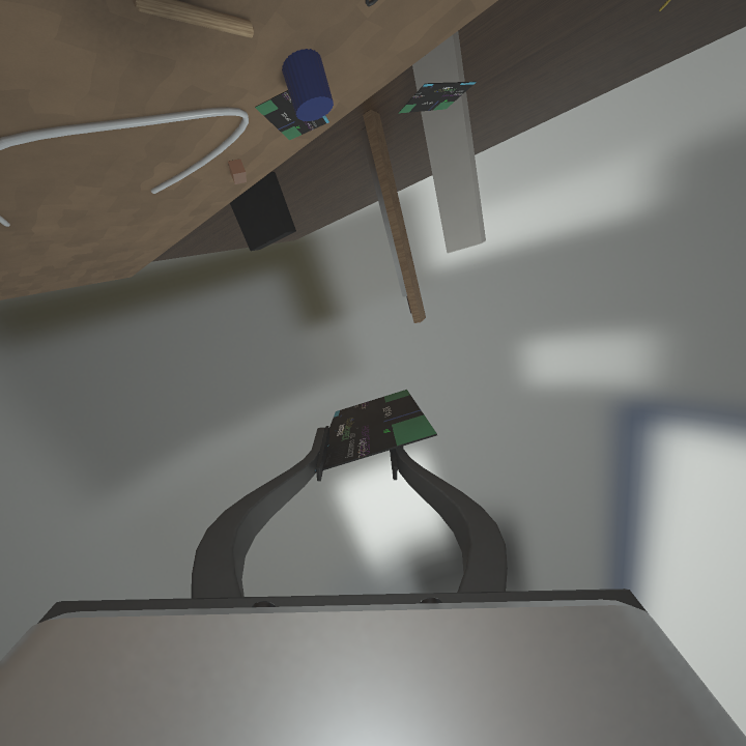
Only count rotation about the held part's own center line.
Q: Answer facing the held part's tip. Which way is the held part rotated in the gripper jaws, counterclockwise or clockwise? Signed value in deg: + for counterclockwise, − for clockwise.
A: -17
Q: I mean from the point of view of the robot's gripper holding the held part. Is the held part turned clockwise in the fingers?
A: no
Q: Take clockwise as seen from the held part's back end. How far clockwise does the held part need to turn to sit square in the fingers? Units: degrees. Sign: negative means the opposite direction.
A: 17
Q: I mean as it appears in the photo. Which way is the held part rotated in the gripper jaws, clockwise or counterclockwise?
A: counterclockwise
